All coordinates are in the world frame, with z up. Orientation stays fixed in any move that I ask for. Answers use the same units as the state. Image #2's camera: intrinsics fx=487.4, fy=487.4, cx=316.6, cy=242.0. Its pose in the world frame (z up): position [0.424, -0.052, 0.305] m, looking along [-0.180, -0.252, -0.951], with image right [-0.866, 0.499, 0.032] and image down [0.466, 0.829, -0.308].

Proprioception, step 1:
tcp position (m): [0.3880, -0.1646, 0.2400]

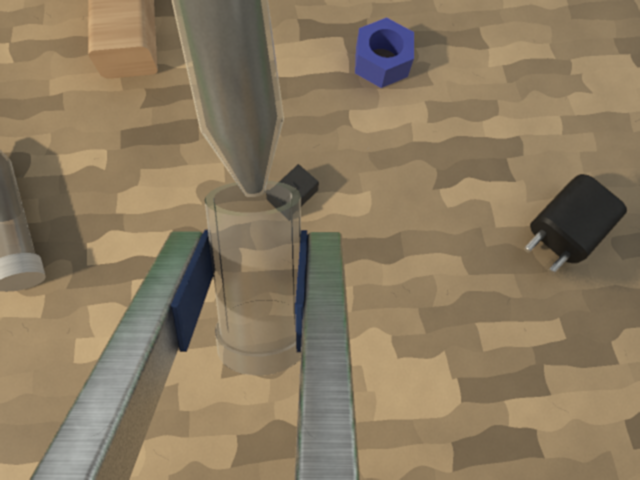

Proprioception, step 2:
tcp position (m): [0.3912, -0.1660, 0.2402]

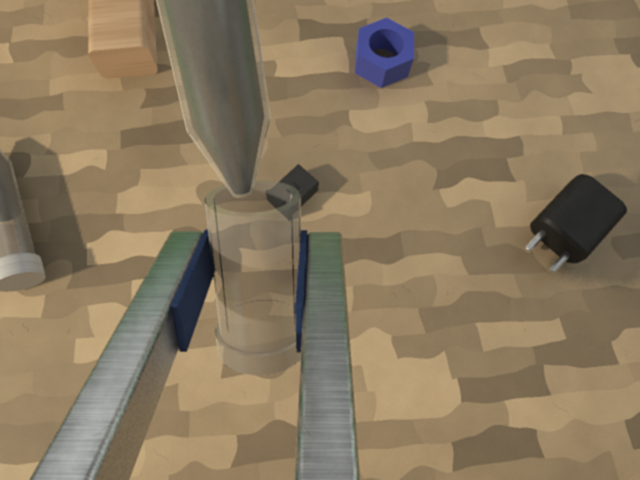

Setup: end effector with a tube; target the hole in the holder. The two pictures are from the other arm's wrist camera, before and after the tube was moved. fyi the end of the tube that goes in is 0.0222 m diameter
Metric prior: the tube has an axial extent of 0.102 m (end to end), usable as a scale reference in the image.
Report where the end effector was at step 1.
[0.3880, -0.1646, 0.2400]

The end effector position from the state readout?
[0.3912, -0.1660, 0.2402]
